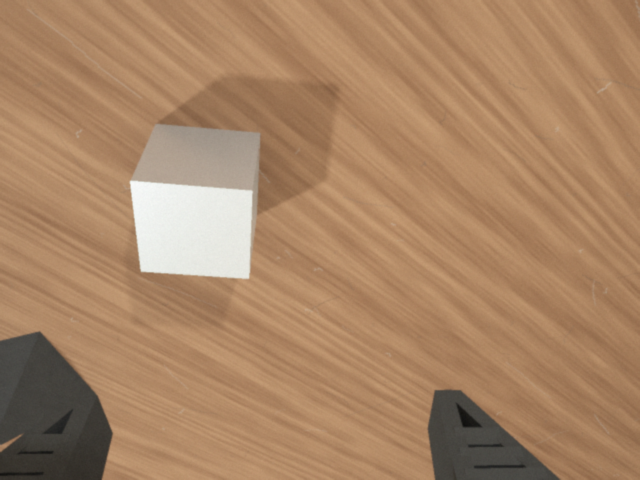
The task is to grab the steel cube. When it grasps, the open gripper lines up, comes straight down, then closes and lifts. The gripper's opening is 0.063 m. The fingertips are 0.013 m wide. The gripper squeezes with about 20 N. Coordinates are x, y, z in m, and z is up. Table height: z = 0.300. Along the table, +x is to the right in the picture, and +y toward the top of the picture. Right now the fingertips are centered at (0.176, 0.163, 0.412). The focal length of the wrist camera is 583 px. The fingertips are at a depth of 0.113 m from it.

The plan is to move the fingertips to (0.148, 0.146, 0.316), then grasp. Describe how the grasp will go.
It's held firmly, and lifts cleanly.

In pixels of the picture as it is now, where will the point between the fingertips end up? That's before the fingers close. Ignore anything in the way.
(205, 198)

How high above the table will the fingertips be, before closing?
0.016 m
